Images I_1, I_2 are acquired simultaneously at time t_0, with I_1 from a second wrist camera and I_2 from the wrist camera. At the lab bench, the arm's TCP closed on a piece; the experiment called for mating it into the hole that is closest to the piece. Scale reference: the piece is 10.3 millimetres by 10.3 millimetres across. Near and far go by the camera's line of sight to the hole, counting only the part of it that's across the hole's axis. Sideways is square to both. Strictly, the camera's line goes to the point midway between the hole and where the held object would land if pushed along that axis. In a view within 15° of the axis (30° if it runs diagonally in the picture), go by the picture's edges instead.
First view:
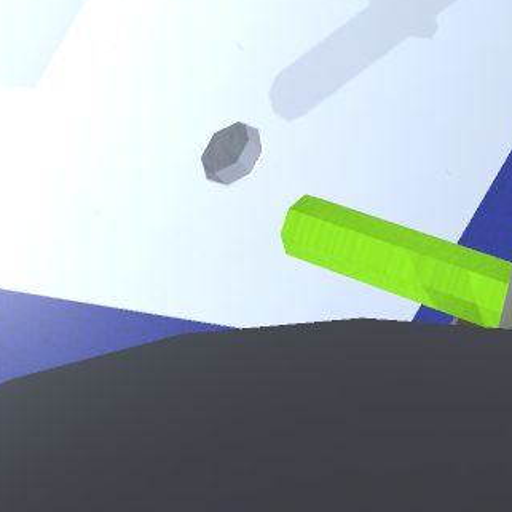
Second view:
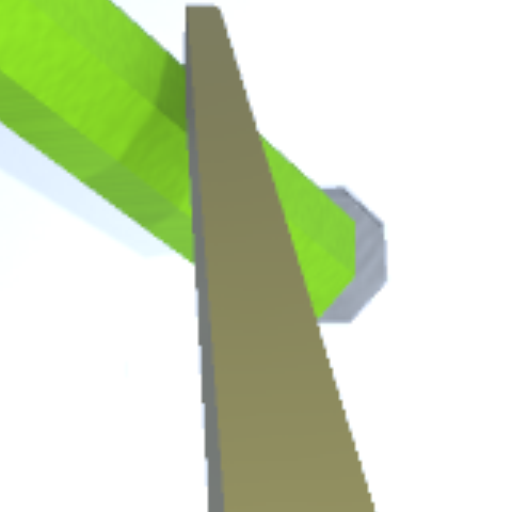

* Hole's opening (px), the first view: [233, 154]
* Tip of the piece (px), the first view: [303, 226]
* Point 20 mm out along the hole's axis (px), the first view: [296, 205]
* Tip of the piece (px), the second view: [295, 253]
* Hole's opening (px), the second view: [320, 253]
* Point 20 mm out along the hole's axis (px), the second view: [295, 215]
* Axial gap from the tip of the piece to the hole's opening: 28 mm
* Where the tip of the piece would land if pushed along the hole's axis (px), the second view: [329, 301]
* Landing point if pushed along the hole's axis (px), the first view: [213, 151]

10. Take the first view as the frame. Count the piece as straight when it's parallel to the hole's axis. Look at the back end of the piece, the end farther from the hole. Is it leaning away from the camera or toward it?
Away

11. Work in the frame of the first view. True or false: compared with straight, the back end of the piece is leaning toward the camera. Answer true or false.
false

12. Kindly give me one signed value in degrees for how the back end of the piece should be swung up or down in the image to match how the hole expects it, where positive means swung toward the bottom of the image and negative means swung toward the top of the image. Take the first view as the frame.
+16°

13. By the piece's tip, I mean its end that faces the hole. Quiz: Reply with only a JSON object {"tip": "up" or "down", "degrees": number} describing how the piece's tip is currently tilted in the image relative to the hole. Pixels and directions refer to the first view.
{"tip": "down", "degrees": 16}

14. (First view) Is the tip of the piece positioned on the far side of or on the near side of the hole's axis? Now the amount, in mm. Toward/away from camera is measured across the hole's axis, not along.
4 mm to the near side

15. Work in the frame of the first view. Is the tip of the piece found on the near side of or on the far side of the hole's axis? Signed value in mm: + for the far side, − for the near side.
-4

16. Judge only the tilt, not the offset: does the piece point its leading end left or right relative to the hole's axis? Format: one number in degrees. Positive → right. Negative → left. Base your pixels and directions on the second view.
+14

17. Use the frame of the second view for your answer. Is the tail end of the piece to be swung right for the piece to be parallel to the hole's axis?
Yes

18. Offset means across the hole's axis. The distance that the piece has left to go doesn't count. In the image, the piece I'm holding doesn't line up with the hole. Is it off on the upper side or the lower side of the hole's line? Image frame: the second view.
lower
